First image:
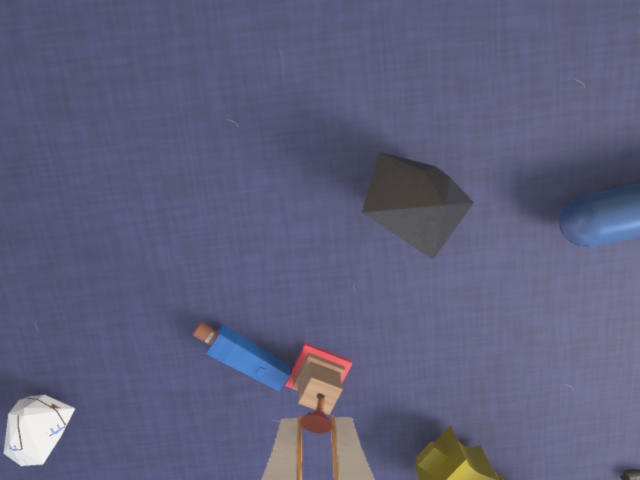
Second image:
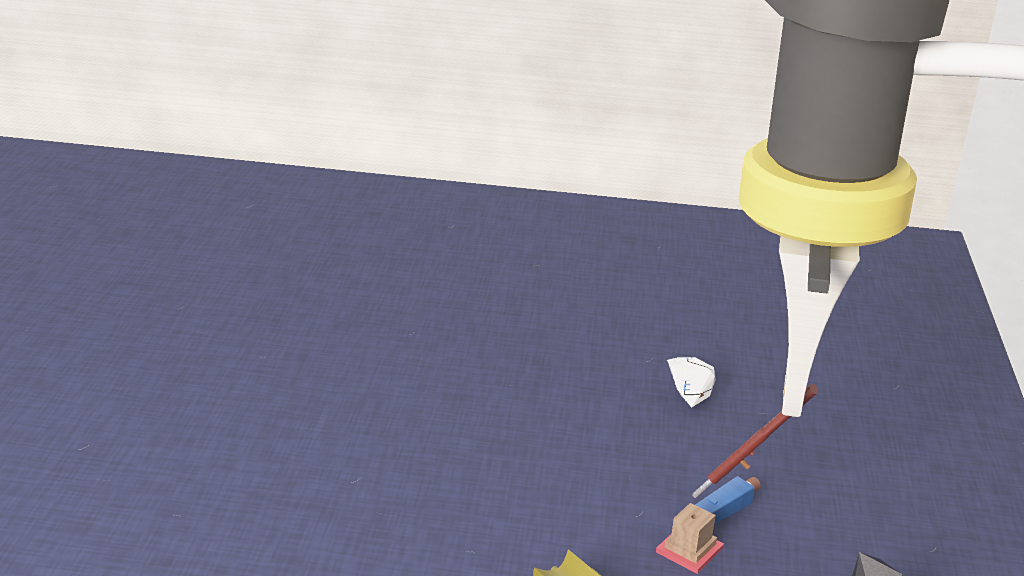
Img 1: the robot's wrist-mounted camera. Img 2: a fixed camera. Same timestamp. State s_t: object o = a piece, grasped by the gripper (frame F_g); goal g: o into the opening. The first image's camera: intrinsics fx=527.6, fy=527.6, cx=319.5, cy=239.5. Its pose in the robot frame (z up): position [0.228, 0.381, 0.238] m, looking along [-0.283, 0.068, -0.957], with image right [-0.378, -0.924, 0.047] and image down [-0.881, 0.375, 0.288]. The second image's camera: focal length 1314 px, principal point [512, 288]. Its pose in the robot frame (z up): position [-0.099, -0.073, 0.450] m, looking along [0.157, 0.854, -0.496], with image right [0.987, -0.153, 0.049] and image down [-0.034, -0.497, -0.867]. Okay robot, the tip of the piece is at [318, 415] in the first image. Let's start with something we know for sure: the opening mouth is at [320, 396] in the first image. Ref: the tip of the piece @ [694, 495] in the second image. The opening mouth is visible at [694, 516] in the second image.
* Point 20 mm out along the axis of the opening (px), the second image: [699, 485]
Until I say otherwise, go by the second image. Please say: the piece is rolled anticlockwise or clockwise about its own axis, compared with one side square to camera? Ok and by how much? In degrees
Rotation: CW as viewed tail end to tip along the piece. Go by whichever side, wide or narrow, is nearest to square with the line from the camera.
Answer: Can't tell exactly from this view: probably between 4° clockwise and 48° anticlockwise. A closer look or another angle would help.
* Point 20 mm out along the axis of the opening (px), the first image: [322, 422]
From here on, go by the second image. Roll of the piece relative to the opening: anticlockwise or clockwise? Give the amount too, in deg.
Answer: Can't tell exactly from this view: probably between 10° clockwise and 23° anticlockwise. I'd look again from closer, or from another side.
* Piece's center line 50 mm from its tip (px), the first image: [317, 419]
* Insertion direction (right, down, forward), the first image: [-0.05, -0.29, 0.96]
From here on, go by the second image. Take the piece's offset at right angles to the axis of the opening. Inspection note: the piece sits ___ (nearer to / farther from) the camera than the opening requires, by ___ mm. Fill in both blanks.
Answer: Farther from, 1.3 mm
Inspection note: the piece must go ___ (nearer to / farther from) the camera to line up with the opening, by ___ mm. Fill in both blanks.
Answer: Nearer to, 1.3 mm
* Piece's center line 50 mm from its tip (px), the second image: [761, 435]
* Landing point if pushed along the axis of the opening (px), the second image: [691, 514]
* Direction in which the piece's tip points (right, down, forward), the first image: [0.01, 0.29, 0.96]
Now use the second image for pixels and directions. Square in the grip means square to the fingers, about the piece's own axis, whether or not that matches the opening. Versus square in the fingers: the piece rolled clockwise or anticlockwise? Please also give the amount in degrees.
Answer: Hard to tell from this view: probably between 28° clockwise and 5° anticlockwise. A closer look or another angle would help.
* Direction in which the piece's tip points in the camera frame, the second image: [-0.59, 0.66, 0.47]
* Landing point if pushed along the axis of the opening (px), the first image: [317, 399]
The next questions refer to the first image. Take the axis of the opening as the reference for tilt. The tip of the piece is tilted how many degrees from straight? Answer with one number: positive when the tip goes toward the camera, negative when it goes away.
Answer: -34°
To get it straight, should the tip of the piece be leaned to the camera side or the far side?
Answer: Lean it 34° to the camera side.
